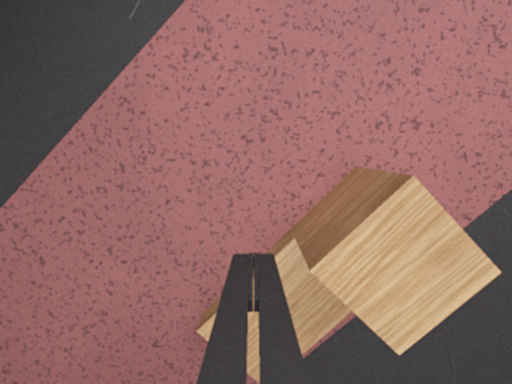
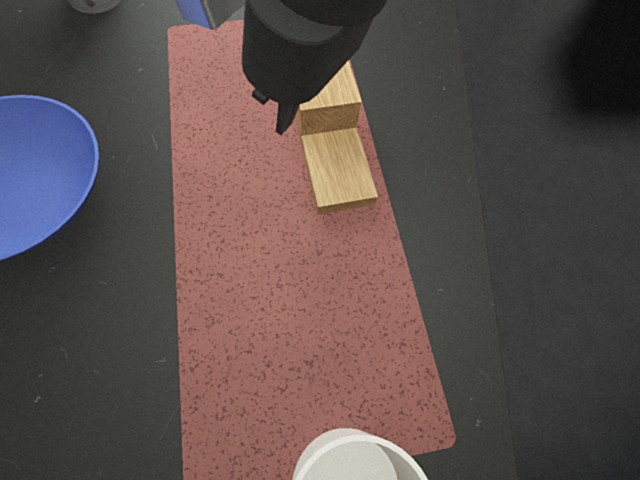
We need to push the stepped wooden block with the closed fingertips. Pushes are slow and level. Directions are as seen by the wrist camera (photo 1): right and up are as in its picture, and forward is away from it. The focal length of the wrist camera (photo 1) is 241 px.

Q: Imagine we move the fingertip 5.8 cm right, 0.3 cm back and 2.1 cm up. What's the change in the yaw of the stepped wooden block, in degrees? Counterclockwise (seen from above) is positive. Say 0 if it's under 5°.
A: -12

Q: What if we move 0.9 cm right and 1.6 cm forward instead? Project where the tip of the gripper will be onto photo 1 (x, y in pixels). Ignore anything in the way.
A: [271, 249]

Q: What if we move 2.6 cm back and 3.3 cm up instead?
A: [252, 177]

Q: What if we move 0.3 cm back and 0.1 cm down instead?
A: [253, 261]

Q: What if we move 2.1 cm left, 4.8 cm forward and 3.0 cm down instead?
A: [220, 284]
